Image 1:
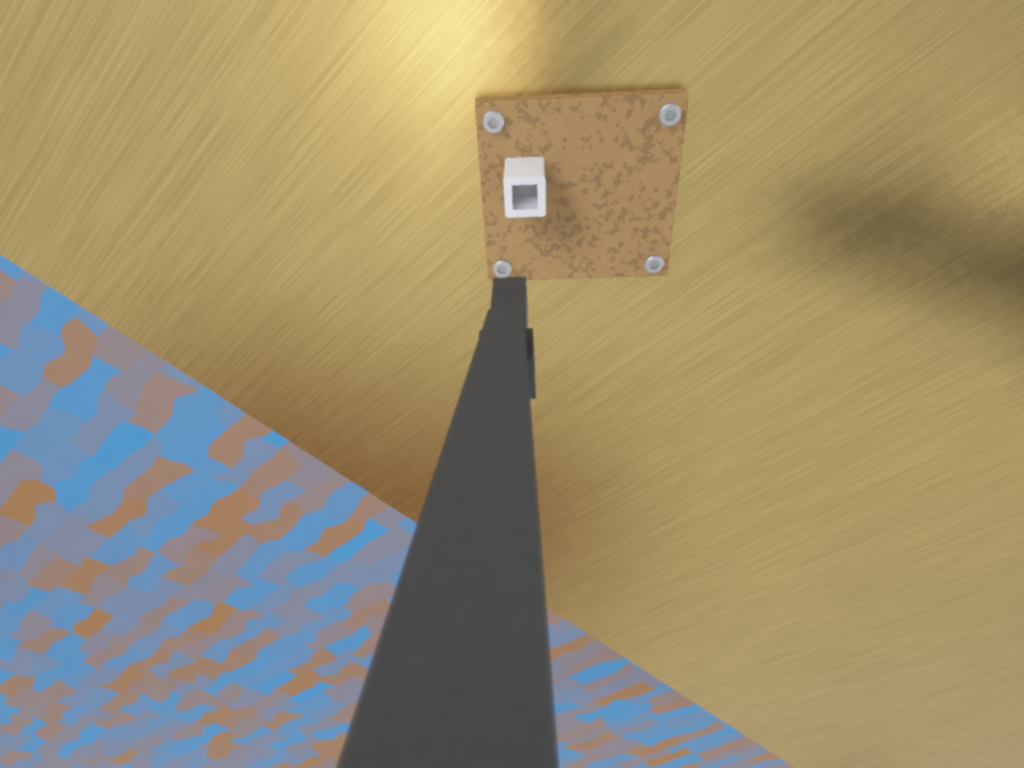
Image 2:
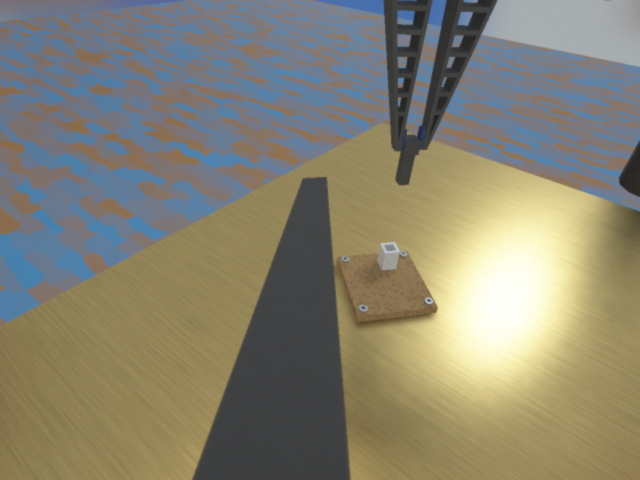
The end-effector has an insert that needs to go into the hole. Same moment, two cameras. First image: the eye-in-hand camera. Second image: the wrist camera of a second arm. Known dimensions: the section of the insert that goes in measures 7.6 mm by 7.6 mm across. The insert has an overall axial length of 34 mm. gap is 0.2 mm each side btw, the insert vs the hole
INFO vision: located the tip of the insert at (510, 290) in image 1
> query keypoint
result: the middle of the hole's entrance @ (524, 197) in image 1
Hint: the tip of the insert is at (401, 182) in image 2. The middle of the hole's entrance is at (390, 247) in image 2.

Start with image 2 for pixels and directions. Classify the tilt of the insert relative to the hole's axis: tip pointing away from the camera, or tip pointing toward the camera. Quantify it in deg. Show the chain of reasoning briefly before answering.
If it were straight, the insert would be seen about 61° from end-on
It's seen about 61° from end-on
Its tail end leans 61 - 61 = 0°
Answer: 0 degrees
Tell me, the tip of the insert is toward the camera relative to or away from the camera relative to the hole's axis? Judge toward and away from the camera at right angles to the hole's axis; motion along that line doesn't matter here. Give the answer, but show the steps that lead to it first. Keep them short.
Image 2: tip at (401, 182), hole at (390, 247)
Image 1: tip at (510, 290), hole at (524, 197)
Let g be the gap along the axis, d the offset away from image 2's camera, and s the offset to the right in image 2
s ≈ -1.2 mm
In image 2 it looks 46.6 mm out along the axis: 0.79 g + 0.62 d = 46.6
In image 1 it looks -3.1 mm across the axis (right is positive): -0.92 d + 0.4 s = -3.1
Solving: g = 56.8 mm, d = 2.8 mm
Answer: away
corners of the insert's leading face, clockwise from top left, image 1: (495, 278), (524, 276), (526, 302), (497, 304)
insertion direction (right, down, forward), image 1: [0.02, -0.62, 0.79]
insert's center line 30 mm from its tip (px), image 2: (409, 143)
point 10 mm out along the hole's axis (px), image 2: (392, 237)
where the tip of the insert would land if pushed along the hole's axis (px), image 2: (388, 245)
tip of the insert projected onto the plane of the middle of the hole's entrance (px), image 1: (514, 197)
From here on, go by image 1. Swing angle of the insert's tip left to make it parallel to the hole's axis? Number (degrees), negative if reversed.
0
